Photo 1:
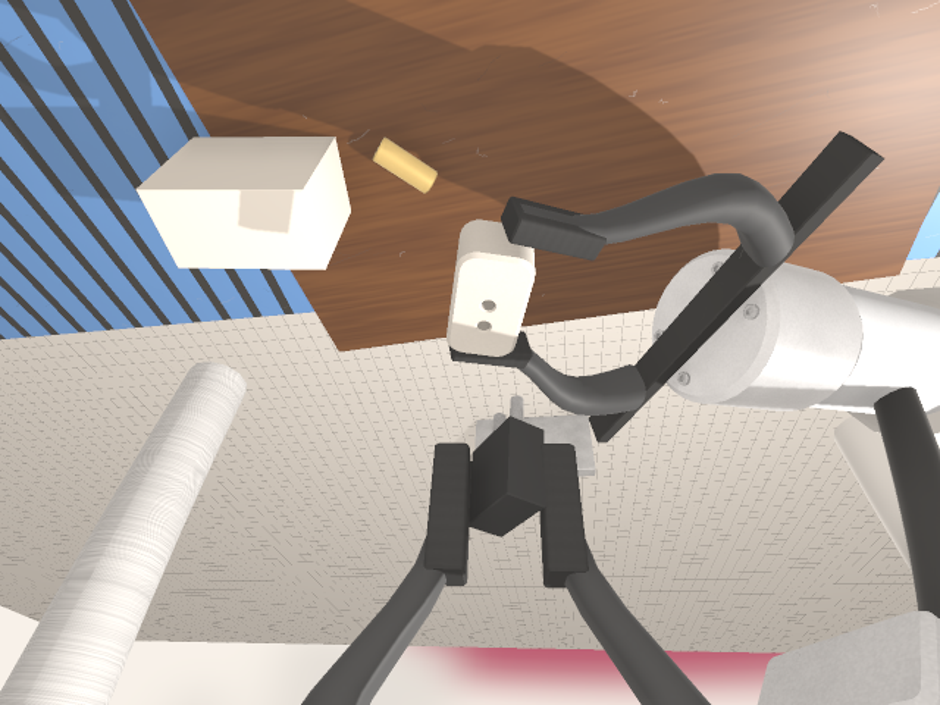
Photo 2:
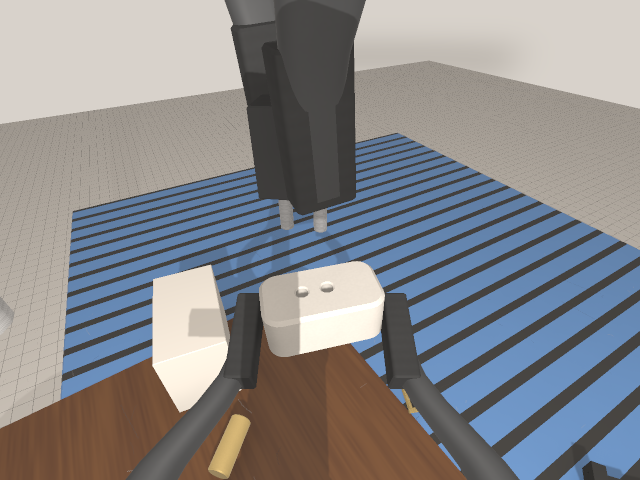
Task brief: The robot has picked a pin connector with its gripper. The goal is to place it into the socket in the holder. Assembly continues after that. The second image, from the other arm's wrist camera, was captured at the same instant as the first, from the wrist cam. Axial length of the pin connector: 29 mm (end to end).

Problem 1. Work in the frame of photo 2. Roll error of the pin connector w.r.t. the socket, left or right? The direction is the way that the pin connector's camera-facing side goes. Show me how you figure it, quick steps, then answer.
Across its tip, its midline runs from (281, 225) to (326, 229)
Matched to the socket, that would run from (280, 230) to (326, 224)
So it's rolled about 21° left
Answer: left

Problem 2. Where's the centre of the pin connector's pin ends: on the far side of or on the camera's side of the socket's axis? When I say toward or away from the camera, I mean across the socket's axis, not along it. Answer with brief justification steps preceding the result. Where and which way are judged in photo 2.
Photo 2: tip at (303, 227), socket at (314, 289)
Photo 1: tip at (508, 408), socket at (485, 316)
Let g be the gap along the axis, d the offset away from photo 2's camera, and s the offset to the right in photo 2
s ≈ -1.3 mm
In photo 2 it looks 14.8 mm out along the axis: 0.69 g + 0.73 d + 0.01 s = 14.8
In photo 1 it looks 6.8 mm across the axis (right is positive): -0.97 d + 0.24 s = 6.8
Solving: g = 29.2 mm, d = -7.3 mm
Answer: camera's side

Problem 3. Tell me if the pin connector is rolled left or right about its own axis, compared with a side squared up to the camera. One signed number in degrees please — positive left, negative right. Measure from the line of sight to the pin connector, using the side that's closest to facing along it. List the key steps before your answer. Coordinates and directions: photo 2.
Across its tip, its midline runs from (281, 225) to (326, 229)
Square to the camera, that would run from (280, 228) to (326, 226)
So it's rolled about 12° left
Answer: +12

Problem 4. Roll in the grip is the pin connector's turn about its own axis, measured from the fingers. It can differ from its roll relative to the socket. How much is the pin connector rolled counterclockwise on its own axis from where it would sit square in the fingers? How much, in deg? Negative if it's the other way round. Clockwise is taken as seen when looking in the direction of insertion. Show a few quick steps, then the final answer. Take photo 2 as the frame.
Across its tip, its midline runs from (281, 225) to (326, 229)
Square in the fingers, that would run from (281, 232) to (325, 222)
So it's rolled about 31° clockwise
Answer: -31
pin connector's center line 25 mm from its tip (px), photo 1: (504, 500)
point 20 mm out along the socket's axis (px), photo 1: (482, 370)
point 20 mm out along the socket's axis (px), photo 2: (310, 238)
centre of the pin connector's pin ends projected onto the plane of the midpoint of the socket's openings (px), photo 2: (311, 308)
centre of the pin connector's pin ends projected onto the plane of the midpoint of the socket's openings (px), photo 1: (508, 325)

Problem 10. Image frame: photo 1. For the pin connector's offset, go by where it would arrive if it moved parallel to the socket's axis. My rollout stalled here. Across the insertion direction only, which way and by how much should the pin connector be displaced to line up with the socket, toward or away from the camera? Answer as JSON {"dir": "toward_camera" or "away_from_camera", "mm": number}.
{"dir": "toward_camera", "mm": 3.3}

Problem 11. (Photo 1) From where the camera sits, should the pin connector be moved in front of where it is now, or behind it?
in front
